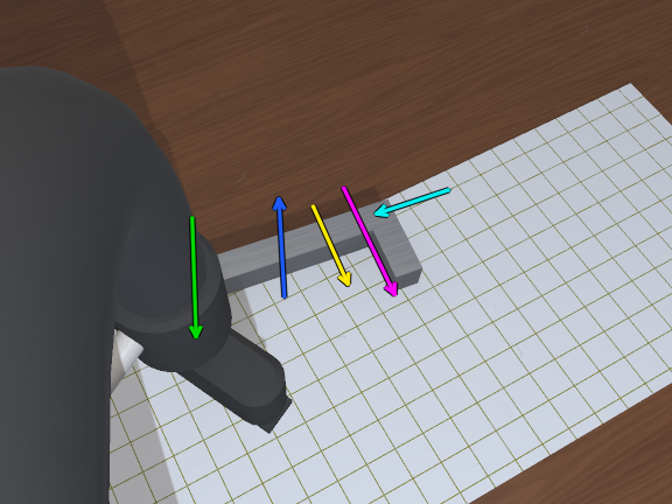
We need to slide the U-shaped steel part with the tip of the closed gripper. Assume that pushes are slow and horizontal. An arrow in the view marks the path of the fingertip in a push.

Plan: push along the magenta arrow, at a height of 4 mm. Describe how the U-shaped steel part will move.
It slides, and turns clockwise by about 35° (seen from above).
